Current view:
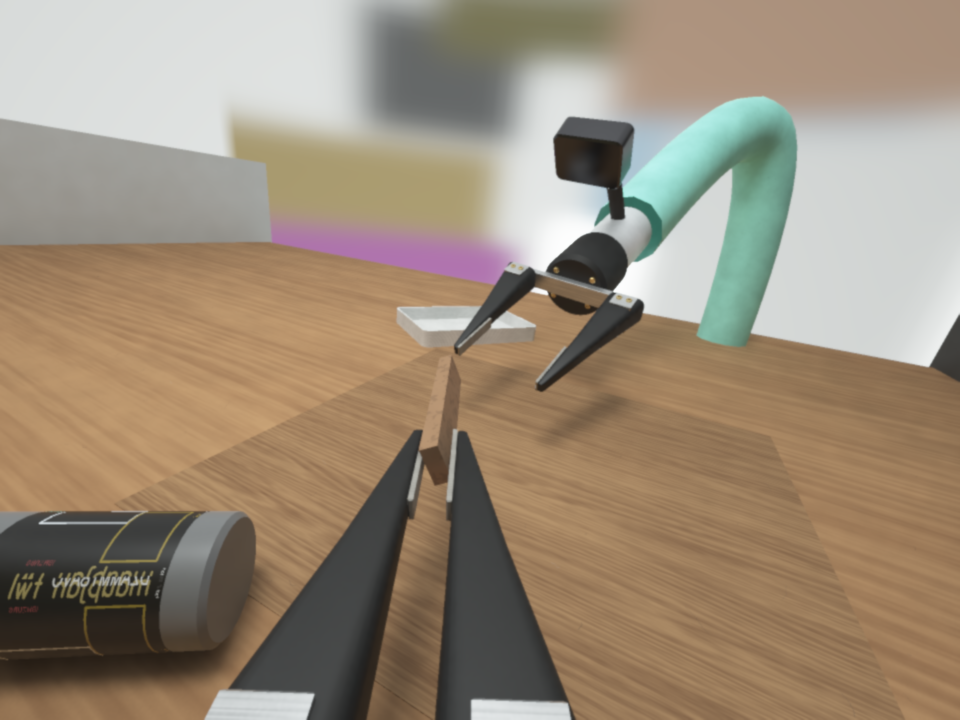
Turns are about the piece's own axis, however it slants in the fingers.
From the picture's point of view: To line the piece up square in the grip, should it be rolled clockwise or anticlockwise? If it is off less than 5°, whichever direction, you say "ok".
clockwise

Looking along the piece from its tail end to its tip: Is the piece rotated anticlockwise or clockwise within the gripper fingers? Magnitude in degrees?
anticlockwise, 20°

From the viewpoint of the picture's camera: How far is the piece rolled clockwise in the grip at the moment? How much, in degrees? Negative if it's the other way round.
-20
